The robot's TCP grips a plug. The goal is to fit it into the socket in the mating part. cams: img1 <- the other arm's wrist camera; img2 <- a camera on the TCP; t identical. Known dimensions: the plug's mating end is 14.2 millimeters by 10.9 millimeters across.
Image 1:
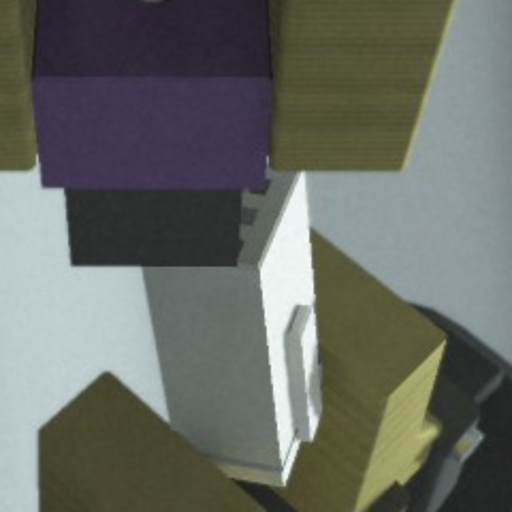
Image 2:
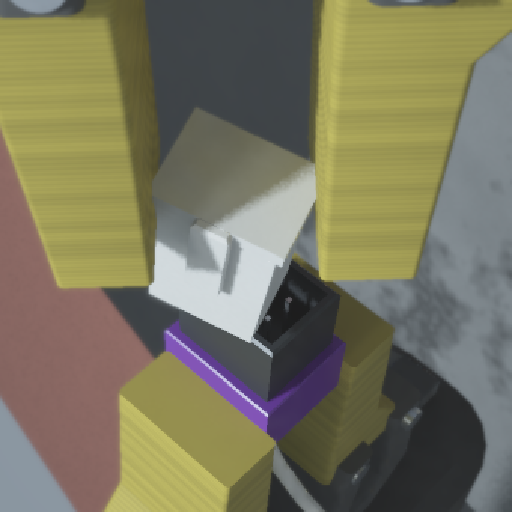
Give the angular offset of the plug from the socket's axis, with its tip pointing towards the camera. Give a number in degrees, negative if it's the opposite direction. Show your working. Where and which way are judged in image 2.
If it were straight, the plug would be seen about 36° from end-on
It's seen about 23° from end-on
Its back end leans 36 - 23 = 13° towards the camera, so its tip points away from the camera
Answer: -13
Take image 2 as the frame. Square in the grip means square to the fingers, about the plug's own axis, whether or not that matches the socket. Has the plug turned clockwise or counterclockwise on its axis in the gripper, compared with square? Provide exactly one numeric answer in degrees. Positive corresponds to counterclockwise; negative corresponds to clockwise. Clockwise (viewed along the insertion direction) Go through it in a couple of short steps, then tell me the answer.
Across its tip, its midline runs from [168, 259] to [268, 307]
Square in the fingers, that would run from [162, 282] to [273, 284]
So it's rolled about 27° clockwise
Answer: -27
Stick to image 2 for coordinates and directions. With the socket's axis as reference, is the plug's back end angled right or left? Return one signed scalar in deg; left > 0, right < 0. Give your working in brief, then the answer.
Tip at [218, 283]
20 mm back along its center line: [232, 213]
If it were straight, that would be at [221, 178]
The difference has a component of 13.5 px right
At about 9.06 px/mm, that's 13.5 / 9.06 = 1.5 mm
Its back end leans asin(1.5 / 20) = 4° that way, so its tip points left
Answer: -4
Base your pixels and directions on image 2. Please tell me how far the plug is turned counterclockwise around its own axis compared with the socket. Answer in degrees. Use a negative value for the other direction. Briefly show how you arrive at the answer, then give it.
Across its tip, its midline runs from [168, 259] to [268, 307]
Matched to the socket, that would run from [179, 246] to [258, 321]
So it's rolled about 18° counterclockwise
Answer: 18
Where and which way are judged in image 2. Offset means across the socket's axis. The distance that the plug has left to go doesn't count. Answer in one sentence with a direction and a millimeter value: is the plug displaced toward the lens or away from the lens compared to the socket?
It is displaced 3.3 mm toward the lens.
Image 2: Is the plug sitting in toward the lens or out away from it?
in
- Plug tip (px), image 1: [222, 207]
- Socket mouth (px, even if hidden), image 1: [154, 188]
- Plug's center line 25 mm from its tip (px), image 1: [247, 400]
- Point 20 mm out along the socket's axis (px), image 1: [155, 320]
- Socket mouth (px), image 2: [259, 287]
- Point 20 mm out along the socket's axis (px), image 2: [267, 187]
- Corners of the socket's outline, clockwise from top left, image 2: [191, 280], [248, 233], [328, 294], [271, 344]
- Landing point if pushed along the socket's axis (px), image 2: [218, 305]
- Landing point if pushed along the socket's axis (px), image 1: [224, 171]
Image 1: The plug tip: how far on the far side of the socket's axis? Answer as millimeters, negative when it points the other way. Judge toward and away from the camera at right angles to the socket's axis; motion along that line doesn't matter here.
2.0
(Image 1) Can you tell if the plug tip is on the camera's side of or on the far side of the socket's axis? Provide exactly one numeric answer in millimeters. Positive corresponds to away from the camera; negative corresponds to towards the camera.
2.0
